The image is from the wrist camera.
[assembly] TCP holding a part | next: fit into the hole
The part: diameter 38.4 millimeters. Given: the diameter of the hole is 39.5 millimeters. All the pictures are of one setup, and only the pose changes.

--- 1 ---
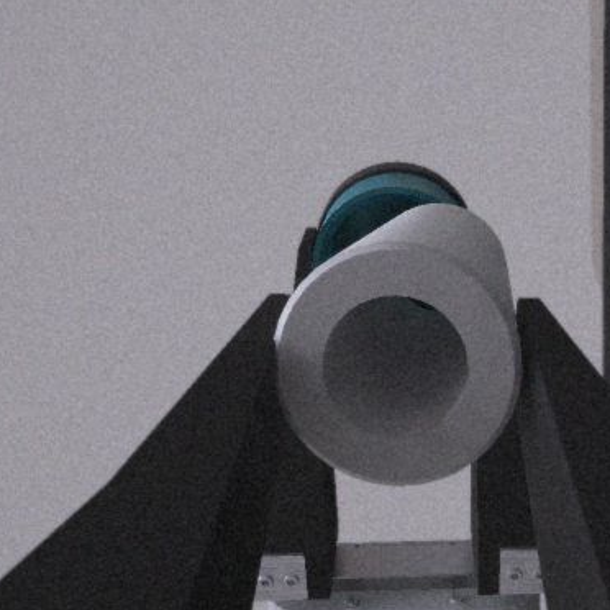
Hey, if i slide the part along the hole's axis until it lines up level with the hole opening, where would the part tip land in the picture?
(437, 268)
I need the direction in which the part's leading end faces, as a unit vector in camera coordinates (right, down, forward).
[0.06, -0.16, 0.99]

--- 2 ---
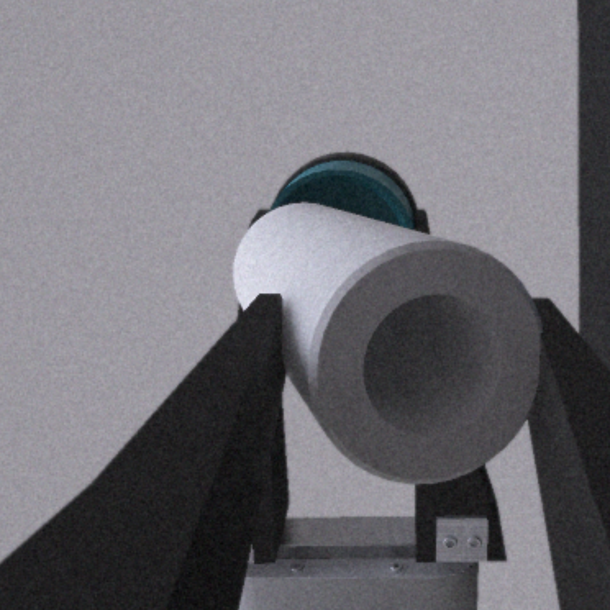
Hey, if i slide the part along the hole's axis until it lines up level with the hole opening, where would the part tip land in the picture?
(315, 251)
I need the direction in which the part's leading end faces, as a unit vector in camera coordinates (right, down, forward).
[-0.31, -0.15, 0.94]

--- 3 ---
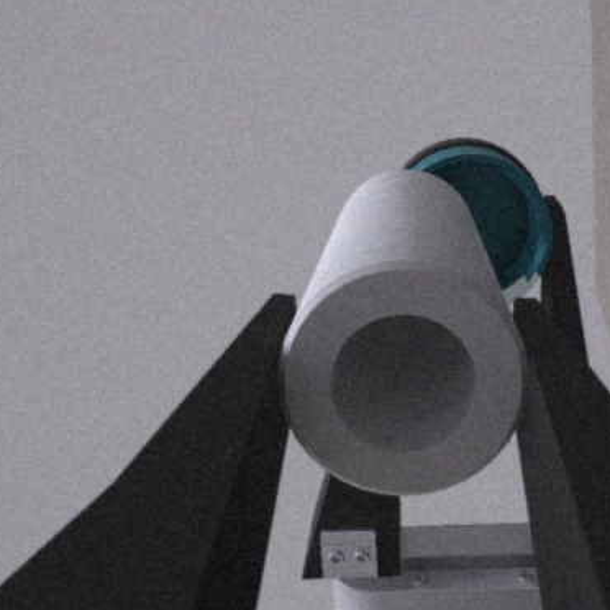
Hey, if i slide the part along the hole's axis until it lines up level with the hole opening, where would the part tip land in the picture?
(406, 234)
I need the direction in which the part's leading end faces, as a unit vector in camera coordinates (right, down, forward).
[-0.03, -0.26, 0.97]

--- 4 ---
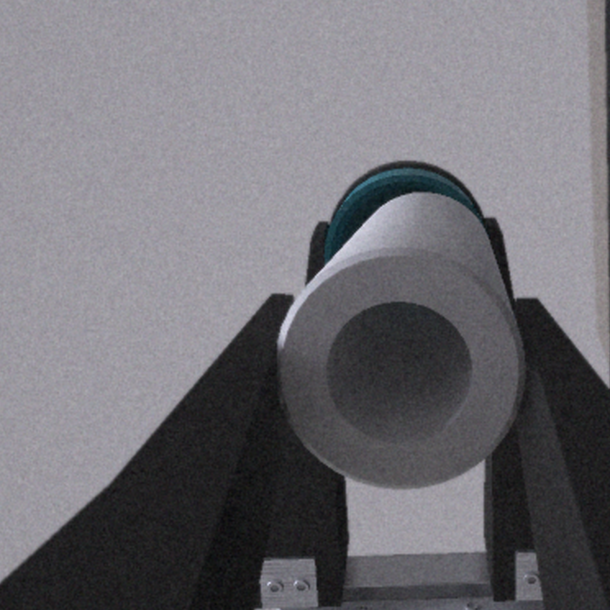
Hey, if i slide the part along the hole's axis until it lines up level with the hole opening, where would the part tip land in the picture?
(423, 259)
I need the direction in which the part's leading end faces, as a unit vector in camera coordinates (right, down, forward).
[0.02, -0.19, 0.98]
